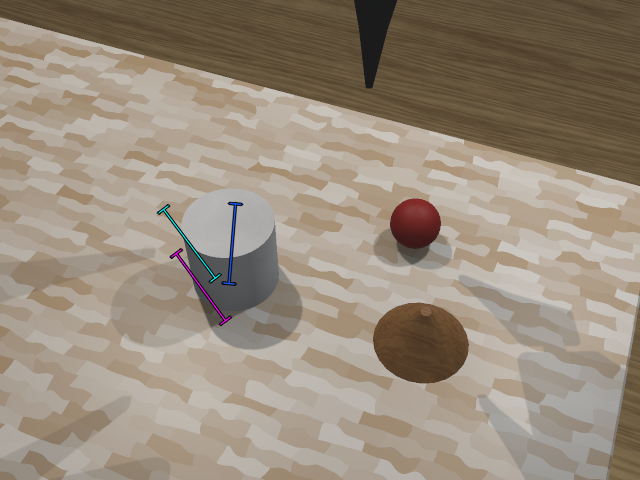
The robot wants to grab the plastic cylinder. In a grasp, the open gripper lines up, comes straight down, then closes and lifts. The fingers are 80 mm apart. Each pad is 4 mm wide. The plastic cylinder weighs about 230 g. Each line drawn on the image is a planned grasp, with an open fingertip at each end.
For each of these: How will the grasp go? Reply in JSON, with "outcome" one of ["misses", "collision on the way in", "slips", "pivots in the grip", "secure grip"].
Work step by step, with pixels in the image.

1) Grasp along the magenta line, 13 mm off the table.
Open fingertips: (176, 253) and (225, 320)
Way in: clear.
The fingers overlap it by 53 mm from their tips.
They meet a corner or a slope.
That's too steep for friction to hold.
Answer: {"outcome": "slips"}
